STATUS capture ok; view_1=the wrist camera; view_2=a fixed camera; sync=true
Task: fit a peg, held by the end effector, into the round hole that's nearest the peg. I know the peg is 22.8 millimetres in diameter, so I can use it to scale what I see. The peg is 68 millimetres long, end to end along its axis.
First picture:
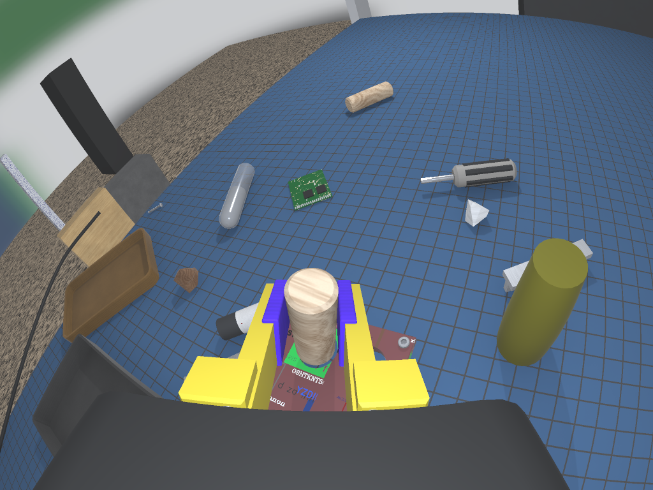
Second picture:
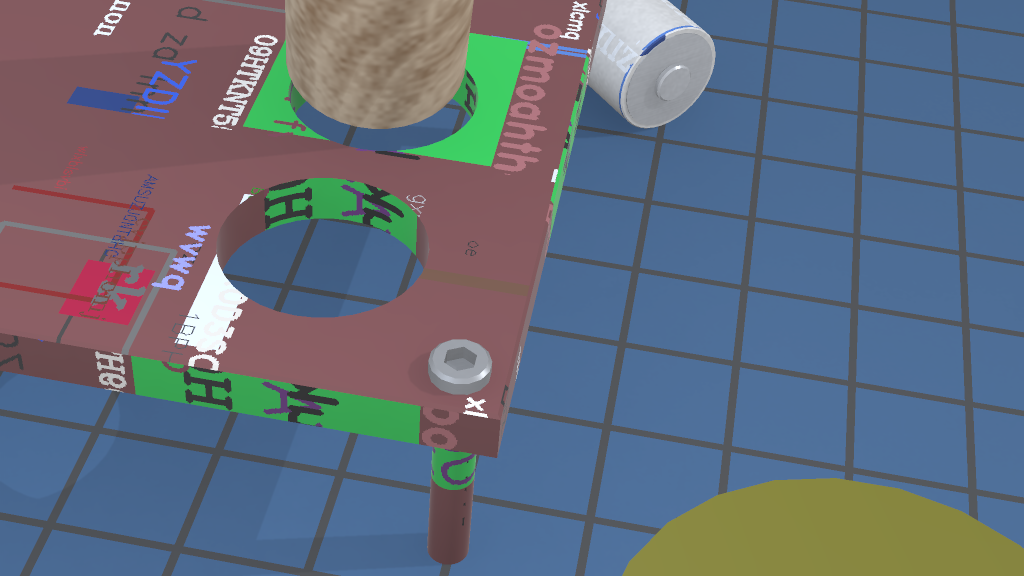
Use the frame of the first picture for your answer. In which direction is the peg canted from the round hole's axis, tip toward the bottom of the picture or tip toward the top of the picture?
Up
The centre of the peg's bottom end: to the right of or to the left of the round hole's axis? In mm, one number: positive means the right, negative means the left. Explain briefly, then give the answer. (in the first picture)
Tip at [315, 348], round hole at [317, 349]
Gap along the axis ≈ 4.1 mm
Pushed straight in, it lands at [317, 350]
Its miss has a component of 0.1 px to the left
Scale that way ≈ 1.61 px/mm
Offset = 0.1 / 1.61 = 0.1 mm
So: -0.1
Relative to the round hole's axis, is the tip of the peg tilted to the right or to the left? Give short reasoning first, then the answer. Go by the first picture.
Tip at [315, 348]
50 mm back along its center line: [312, 308]
If it were straight, that would be at [284, 306]
The difference has a component of 27.5 px to the right
At about 2.05 px/mm, that's 27.5 / 2.05 = 13.4 mm
Its top leans asin(13.4 / 50) = 16° that way, so its tip points to the left
So: Left
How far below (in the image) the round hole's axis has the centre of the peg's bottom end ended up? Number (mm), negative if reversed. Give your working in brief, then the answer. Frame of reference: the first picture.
Tip at [315, 348], round hole at [317, 349]
Gap along the axis ≈ 4.1 mm
Pushed straight in, it lands at [317, 350]
Its miss has a component of 1.7 px toward the bottom of the picture
Scale that way ≈ 1.52 px/mm
Offset = 1.7 / 1.52 = 1.1 mm
So: 1.1
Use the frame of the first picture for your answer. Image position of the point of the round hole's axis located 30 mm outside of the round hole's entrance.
[301, 327]
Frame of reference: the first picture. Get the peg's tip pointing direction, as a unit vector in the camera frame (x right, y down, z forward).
[0.00, 0.63, 0.78]
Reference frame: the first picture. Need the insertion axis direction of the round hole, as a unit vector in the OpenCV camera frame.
[0.27, 0.63, 0.73]
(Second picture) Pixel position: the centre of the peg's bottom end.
[375, 67]
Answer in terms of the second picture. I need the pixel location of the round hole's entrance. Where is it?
[383, 92]
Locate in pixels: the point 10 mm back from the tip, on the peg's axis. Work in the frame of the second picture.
[378, 15]
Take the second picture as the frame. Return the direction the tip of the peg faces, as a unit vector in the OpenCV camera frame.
[-0.10, 0.52, 0.85]
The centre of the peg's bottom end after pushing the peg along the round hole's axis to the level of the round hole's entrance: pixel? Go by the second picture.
[375, 93]
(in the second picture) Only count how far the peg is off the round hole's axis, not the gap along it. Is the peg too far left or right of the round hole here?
left
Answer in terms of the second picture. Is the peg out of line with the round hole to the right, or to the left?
left
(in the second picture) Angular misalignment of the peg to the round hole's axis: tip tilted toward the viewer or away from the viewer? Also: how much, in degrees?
16 degrees away
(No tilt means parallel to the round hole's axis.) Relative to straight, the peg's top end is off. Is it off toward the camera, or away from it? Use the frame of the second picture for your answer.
toward
